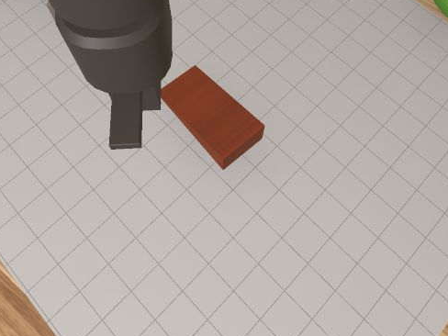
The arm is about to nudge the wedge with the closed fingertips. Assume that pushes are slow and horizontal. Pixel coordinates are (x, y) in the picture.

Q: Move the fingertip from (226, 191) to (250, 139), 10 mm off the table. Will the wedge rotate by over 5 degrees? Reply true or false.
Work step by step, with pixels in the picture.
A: In the picture, it goes mostly up.
The center of mass is at (217, 121).
The push's line passes right of the center of mass.
Pushing up, right of the center of mass, turns it counterclockwise.
Answer: true
